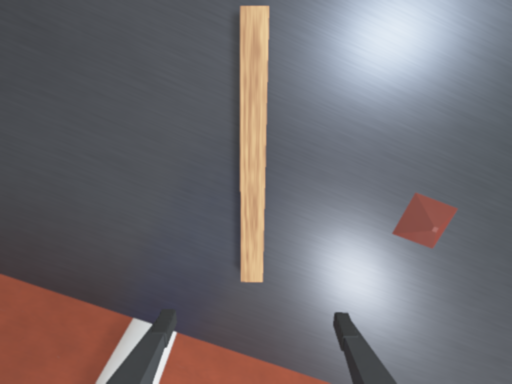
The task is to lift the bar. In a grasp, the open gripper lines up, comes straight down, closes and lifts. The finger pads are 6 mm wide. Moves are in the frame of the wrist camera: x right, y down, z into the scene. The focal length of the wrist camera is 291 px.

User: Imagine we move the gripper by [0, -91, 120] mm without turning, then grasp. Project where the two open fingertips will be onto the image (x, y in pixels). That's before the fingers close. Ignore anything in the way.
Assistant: [211, 162] and [298, 163]

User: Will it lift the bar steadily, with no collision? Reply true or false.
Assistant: true
